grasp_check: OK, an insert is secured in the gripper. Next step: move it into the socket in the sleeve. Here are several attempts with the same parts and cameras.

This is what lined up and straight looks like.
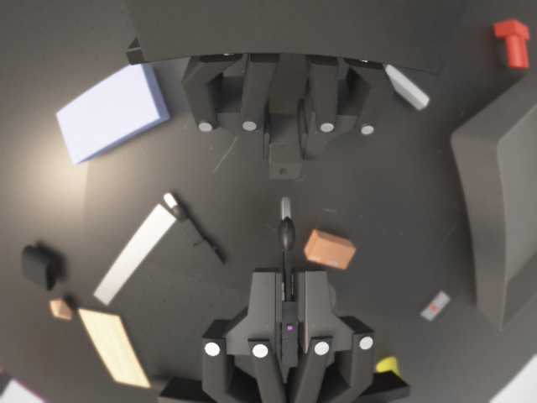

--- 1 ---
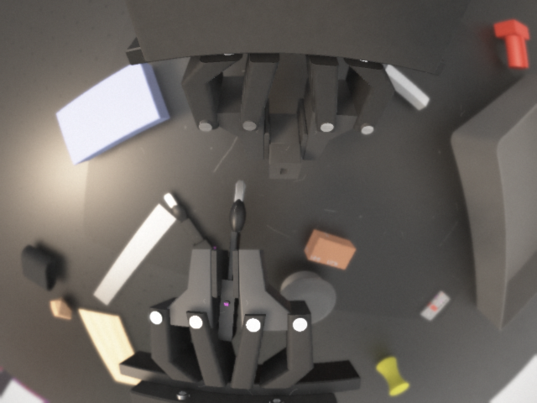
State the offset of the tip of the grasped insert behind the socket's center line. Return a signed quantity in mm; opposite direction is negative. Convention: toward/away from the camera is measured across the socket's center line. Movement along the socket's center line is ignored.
1.1
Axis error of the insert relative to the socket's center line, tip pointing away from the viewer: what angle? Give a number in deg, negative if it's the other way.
-7
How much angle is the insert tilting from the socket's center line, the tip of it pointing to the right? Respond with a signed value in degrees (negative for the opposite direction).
5
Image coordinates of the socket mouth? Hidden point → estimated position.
(284, 171)

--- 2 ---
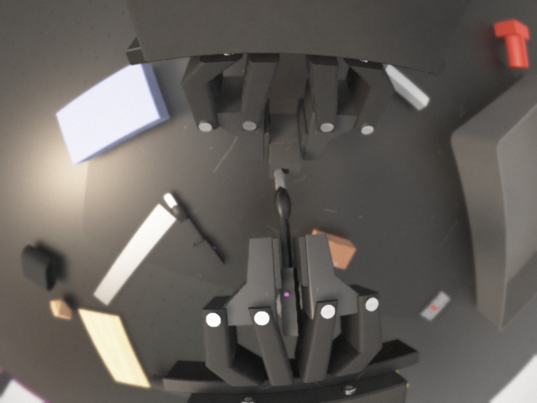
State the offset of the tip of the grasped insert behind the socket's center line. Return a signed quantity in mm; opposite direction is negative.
-1.4
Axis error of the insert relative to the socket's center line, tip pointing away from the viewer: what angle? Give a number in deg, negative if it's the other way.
-1
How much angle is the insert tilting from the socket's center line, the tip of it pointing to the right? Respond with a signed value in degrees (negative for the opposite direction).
-4
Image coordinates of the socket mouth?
(284, 171)

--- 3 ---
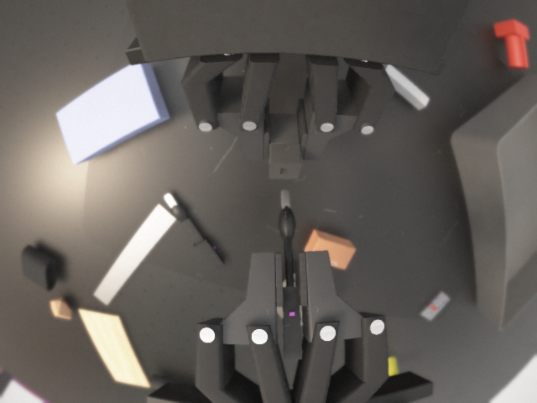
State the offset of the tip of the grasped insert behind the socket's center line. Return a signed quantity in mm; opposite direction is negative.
1.3
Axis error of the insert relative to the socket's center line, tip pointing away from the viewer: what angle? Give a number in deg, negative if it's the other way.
10
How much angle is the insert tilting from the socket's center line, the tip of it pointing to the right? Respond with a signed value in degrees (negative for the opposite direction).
-1
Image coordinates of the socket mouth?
(284, 171)

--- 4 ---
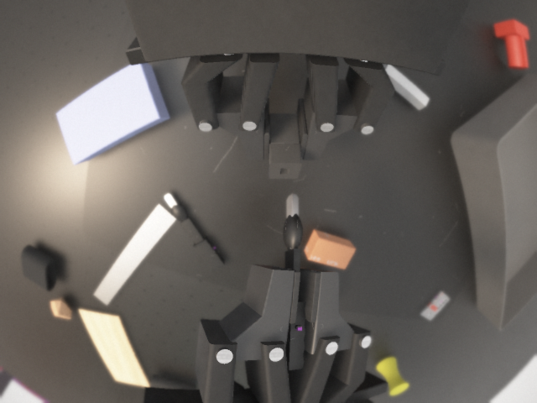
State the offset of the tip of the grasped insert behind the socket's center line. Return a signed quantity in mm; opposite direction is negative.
-3.2
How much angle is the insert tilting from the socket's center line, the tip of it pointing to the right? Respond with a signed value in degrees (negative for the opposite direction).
2
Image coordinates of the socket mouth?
(284, 171)

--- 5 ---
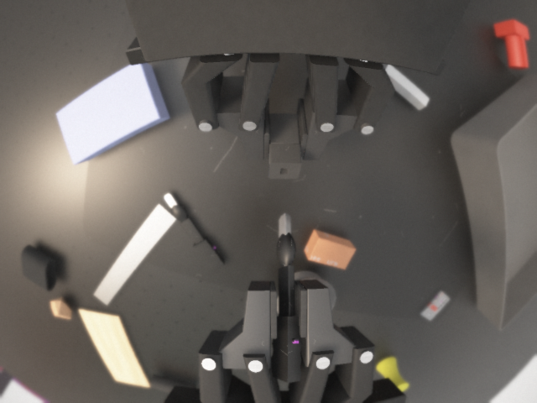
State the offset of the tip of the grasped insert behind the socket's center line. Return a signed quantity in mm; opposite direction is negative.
3.3
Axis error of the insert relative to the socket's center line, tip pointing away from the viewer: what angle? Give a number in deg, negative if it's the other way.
6
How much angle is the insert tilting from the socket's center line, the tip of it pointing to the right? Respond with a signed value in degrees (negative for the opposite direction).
1
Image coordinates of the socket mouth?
(284, 171)
